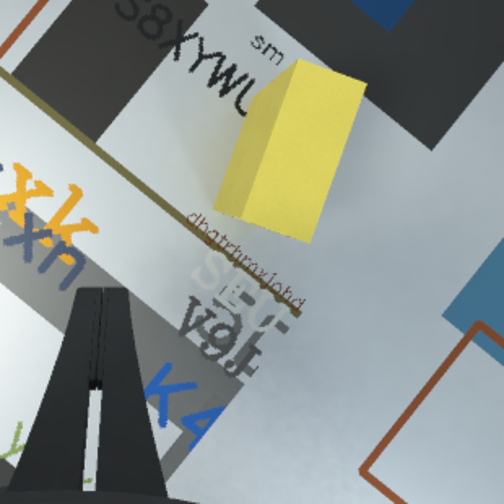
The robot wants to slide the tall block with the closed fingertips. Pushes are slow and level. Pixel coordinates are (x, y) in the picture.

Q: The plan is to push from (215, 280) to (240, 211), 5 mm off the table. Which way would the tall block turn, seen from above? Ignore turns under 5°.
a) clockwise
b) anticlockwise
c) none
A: c
